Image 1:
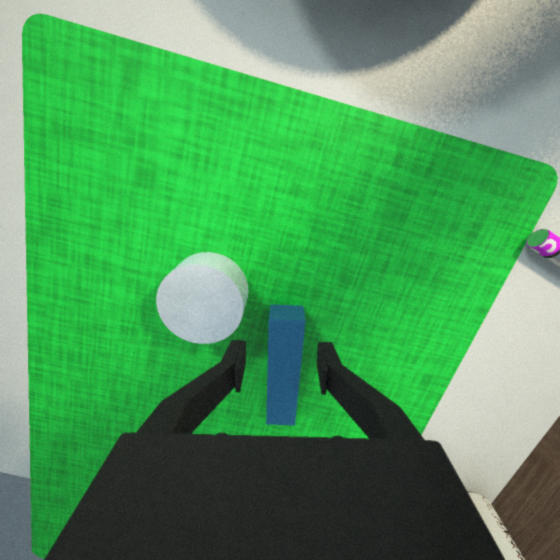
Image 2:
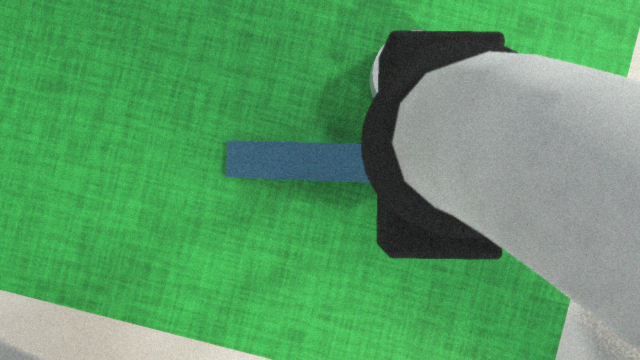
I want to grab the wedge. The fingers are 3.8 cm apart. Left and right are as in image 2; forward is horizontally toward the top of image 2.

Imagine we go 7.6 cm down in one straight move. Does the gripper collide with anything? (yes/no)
yes
